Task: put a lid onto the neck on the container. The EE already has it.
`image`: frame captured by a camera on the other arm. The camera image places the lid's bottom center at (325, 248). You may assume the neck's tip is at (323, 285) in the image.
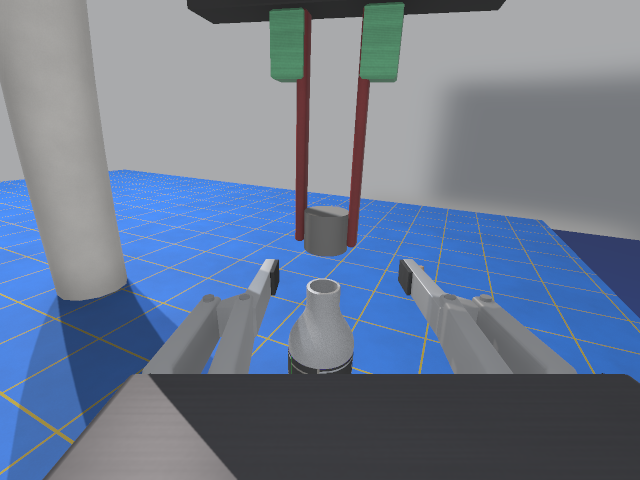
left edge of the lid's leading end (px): (304, 247)
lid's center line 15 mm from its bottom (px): (326, 220)
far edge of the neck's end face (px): (324, 278)
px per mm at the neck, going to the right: 1.8
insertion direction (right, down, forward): [-0.04, 0.94, 0.34]
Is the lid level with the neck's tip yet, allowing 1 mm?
no
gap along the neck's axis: 0.0220 m
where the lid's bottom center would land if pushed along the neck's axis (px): (323, 285)
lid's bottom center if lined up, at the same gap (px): (325, 248)
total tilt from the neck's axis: 0 degrees
